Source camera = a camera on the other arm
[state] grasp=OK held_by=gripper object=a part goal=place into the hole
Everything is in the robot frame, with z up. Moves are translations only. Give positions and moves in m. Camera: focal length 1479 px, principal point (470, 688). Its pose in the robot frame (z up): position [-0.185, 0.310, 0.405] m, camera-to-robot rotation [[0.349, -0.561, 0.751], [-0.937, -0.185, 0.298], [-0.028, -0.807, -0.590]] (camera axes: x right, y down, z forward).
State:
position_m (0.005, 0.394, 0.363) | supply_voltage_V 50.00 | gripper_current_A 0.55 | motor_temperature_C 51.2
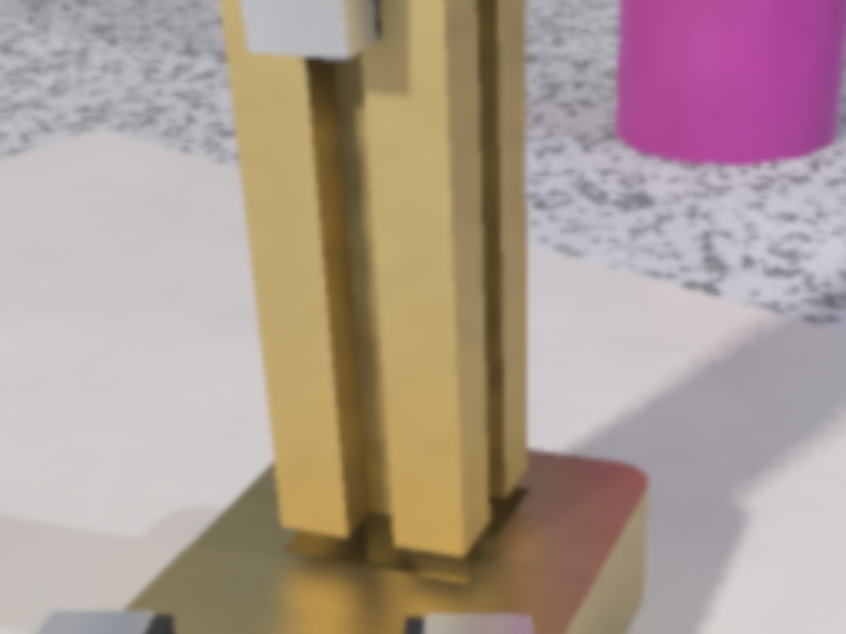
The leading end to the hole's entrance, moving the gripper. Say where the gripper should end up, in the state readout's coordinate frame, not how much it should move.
(0.005, 0.394, 0.359)
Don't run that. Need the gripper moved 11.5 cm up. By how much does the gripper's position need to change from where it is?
(0.000, 0.000, 0.115)
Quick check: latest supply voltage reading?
50.00 V
